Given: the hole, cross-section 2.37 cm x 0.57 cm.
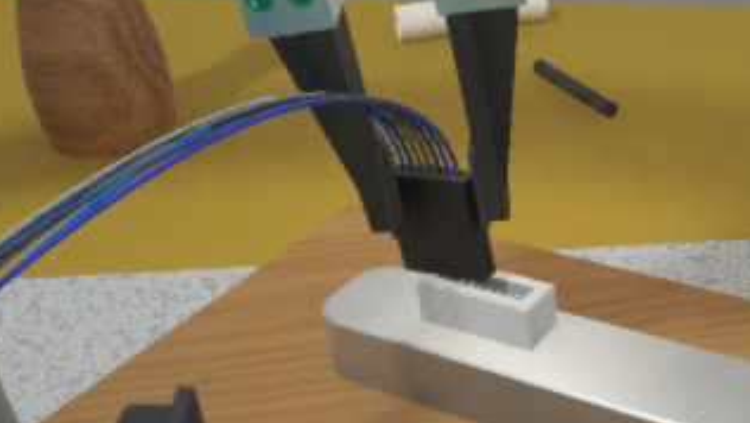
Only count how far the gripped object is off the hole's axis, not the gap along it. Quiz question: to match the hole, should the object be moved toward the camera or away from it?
Toward it
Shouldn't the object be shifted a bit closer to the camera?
Yes
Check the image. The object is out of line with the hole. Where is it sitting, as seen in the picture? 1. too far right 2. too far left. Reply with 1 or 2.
2
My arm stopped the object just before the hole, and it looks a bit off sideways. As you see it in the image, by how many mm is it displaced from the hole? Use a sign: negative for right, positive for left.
+8 mm
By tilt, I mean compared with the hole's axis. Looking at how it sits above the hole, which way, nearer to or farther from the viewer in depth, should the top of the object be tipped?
Toward the viewer
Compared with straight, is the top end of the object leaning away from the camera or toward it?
Away
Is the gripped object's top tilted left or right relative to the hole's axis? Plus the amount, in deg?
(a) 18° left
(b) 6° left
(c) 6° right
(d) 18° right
b
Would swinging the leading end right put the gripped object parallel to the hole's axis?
no
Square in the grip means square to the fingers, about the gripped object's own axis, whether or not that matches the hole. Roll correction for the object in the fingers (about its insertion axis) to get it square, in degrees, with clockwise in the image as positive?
-29°
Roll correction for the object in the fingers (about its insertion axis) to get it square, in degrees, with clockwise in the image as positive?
-29°
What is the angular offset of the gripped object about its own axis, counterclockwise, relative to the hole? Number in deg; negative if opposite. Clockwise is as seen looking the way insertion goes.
-1
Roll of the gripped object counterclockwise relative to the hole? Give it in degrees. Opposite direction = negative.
-1
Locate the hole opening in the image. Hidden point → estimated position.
(484, 282)
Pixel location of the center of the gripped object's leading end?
(450, 271)
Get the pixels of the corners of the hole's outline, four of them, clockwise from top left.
(435, 276), (449, 265), (535, 287), (522, 300)
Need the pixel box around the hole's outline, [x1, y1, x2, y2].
[435, 265, 535, 300]
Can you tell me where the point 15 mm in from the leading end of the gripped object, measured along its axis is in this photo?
(436, 213)
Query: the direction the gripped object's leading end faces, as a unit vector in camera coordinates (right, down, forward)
[0.18, 0.83, 0.52]
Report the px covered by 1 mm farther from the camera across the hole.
2.3
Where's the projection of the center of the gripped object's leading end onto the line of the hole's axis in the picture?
(484, 276)
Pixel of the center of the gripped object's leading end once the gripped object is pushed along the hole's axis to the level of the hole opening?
(450, 276)
